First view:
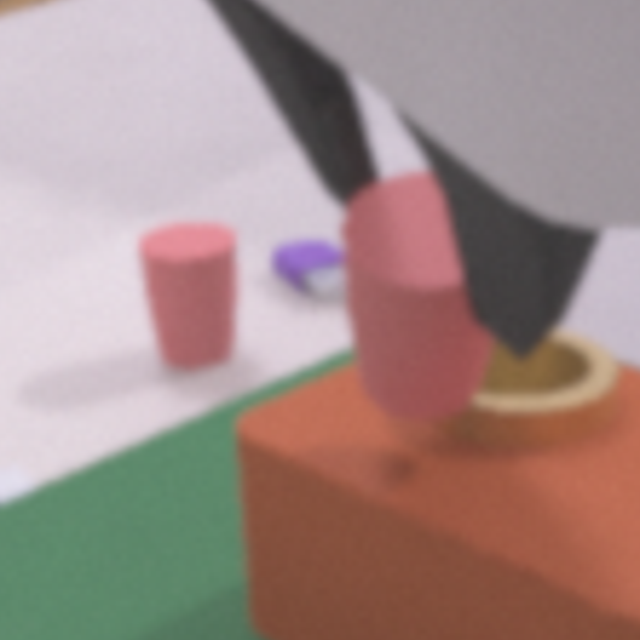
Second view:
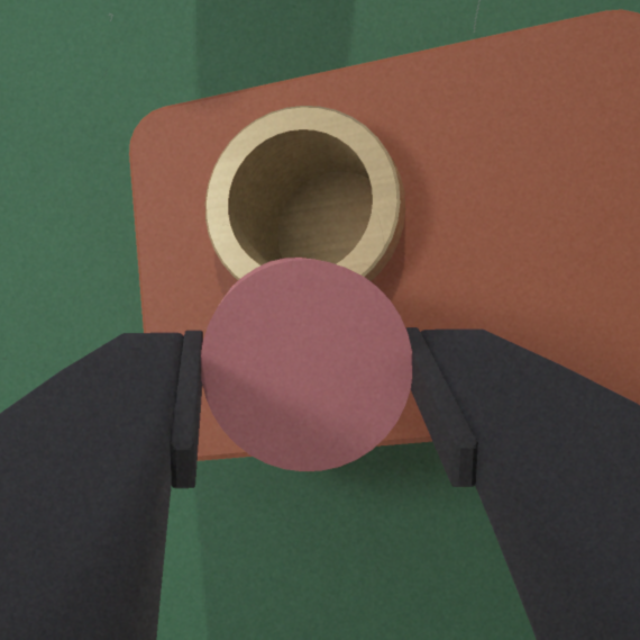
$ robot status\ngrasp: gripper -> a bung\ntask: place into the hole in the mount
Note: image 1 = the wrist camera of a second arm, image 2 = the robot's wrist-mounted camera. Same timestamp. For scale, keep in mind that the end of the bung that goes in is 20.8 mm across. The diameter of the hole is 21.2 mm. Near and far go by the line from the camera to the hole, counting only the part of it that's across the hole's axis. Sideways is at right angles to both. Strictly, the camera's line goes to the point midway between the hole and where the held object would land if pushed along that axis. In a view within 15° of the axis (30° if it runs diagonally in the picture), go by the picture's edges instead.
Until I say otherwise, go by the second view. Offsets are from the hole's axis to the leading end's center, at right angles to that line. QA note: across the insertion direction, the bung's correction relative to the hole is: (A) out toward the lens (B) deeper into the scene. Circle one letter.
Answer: B
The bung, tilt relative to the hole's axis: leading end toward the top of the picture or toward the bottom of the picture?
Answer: Up
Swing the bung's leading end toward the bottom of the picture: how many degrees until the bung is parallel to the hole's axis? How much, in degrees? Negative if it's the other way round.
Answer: 1.7
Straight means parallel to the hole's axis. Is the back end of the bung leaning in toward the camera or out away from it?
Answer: toward
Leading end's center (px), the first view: (420, 376)
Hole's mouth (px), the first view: (518, 365)
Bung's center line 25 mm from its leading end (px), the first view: (426, 244)
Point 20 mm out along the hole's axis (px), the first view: (521, 237)
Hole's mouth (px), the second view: (298, 201)
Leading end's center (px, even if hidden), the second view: (289, 328)
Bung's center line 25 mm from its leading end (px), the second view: (304, 360)
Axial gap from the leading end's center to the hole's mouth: 4.1 mm
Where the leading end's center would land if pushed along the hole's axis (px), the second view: (297, 330)
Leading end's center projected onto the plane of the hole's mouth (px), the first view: (420, 402)
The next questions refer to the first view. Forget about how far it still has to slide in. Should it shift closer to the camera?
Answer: No
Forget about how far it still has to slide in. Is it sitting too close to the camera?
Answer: Yes
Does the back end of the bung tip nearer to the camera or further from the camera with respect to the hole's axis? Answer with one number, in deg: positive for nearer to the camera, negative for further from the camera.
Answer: 20.7
